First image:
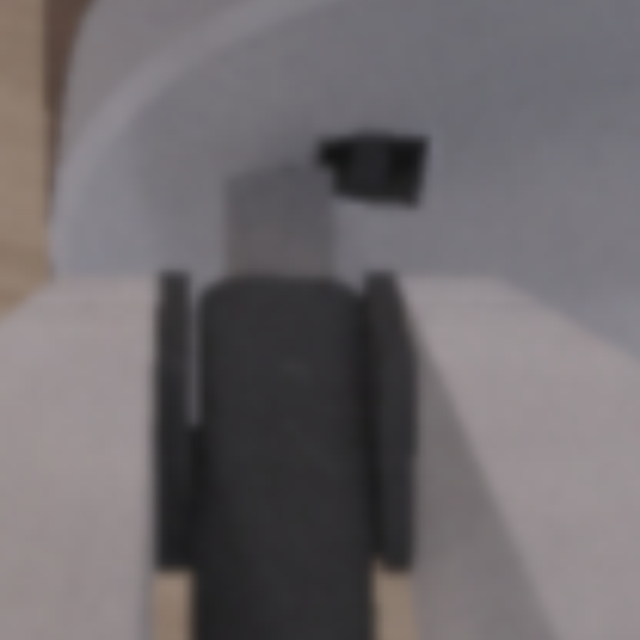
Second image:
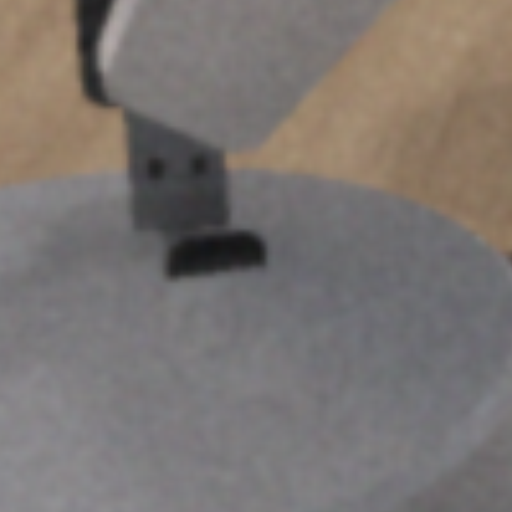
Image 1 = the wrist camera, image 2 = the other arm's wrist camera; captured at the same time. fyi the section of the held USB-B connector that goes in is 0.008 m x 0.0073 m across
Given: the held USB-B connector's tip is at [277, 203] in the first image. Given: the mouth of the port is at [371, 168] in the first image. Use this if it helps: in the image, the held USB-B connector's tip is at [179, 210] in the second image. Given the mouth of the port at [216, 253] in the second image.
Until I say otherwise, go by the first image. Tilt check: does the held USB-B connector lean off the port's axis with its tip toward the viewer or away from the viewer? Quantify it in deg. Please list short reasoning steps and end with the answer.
If it were straight, the held USB-B connector would be seen about 54° from end-on
It's seen about 49° from end-on
Its tail end leans 54 - 49 = 5° toward the viewer, so its tip points away from the viewer
Answer: Away, 5 degrees
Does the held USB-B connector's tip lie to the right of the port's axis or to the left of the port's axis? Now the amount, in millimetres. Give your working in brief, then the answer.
Tip at [277, 203], port at [371, 168]
Gap along the axis ≈ 1.6 mm
Pushed straight in, it lands at [278, 184]
Its miss has a component of 92.4 px to the left
Scale that way ≈ 14.38 px/mm
Offset = 92.4 / 14.38 = 6.4 mm
Answer: Left, 6.4 mm
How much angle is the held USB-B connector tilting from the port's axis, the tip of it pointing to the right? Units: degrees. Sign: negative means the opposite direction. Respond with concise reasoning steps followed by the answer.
Tip at [277, 203]
30 mm back along its center line: [279, 575]
If it were straight, that would be at [255, 594]
The difference has a component of 23.6 px to the right
At about 16.36 px/mm, that's 23.6 / 16.36 = 1.4 mm
Its tail end leans asin(1.4 / 30) = 3° that way, so its tip points to the left
Answer: -3
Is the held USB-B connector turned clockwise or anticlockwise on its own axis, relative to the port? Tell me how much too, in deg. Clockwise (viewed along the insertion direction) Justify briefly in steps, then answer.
Across its tip, its midline runs from [224, 202] to [329, 204]
Matched to the port, that would run from [224, 201] to [329, 205]
So it's rolled about 2° anticlockwise
Answer: Anticlockwise, 2 degrees
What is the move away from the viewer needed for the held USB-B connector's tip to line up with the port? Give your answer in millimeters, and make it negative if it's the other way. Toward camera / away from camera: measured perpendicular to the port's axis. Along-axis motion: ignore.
-2.3
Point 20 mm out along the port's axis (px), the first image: [365, 417]
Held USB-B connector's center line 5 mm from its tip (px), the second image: [175, 156]
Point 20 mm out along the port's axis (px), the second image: [179, 26]
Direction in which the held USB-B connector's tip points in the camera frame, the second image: [0.06, 0.87, 0.48]
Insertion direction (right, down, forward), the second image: [0.14, 0.88, 0.44]
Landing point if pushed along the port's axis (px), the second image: [182, 227]
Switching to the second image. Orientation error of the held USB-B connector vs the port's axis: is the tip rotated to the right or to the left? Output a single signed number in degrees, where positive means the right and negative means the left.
-5
